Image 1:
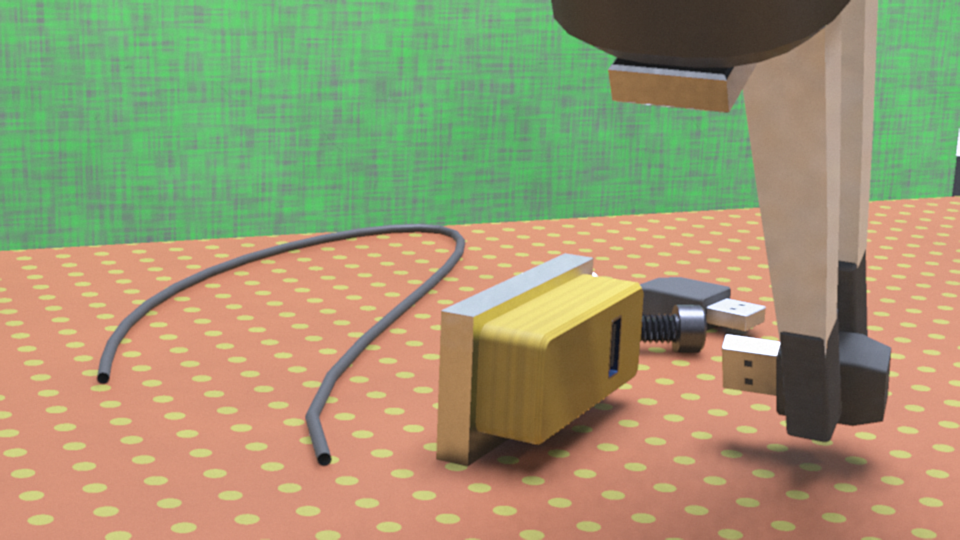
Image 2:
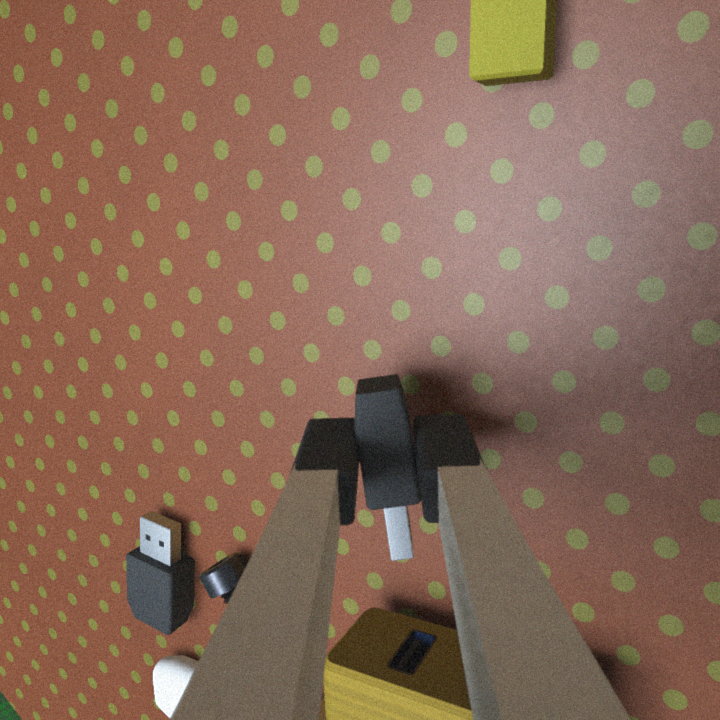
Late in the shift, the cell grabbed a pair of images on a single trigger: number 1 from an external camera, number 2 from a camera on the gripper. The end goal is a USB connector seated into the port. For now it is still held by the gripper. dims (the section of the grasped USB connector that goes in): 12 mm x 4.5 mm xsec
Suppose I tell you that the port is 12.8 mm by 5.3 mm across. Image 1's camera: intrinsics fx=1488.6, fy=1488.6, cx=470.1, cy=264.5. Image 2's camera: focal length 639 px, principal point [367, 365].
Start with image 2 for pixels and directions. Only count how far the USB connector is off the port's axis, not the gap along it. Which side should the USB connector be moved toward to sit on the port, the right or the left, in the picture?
right
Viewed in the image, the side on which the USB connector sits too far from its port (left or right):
Left
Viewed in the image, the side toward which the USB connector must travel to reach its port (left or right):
Right
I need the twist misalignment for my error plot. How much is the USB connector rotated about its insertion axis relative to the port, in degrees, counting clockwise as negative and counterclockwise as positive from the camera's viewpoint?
27.1°
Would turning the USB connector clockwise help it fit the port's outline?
Yes.
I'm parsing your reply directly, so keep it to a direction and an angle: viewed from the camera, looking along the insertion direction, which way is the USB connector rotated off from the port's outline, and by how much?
counterclockwise 27.1°
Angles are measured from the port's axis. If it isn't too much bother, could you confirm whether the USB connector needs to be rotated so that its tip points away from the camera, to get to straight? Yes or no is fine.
Yes
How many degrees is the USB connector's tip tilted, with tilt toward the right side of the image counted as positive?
6.4°
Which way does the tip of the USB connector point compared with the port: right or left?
Right
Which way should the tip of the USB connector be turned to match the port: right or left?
Left
